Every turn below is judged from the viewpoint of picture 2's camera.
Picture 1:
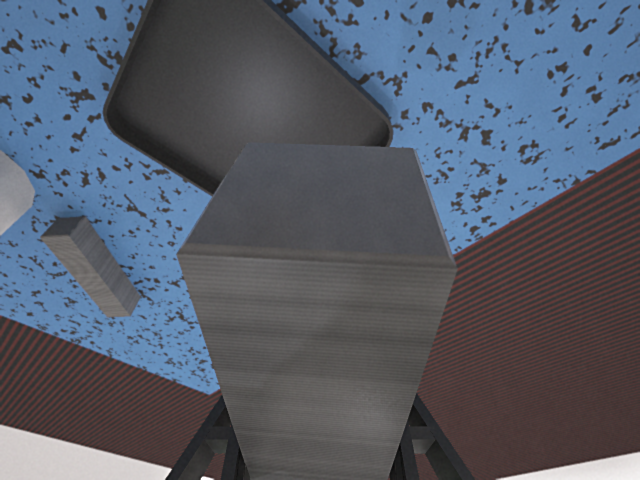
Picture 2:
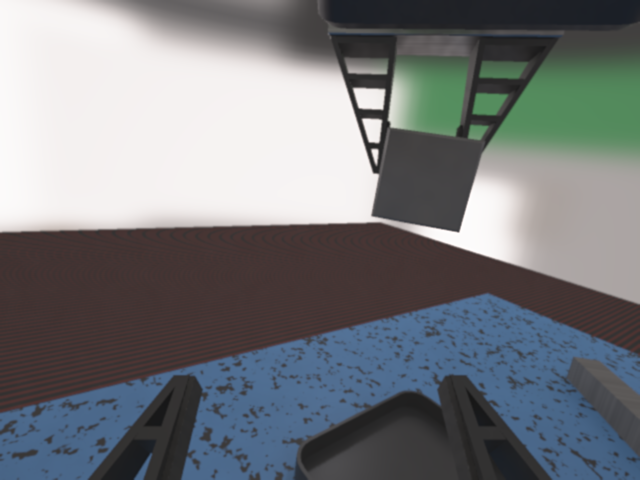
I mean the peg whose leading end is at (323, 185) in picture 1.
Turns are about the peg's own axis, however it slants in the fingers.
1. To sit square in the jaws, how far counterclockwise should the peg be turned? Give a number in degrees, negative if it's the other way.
4.4
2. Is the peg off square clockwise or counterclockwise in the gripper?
Clockwise
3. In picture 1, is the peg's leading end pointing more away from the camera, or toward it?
Toward
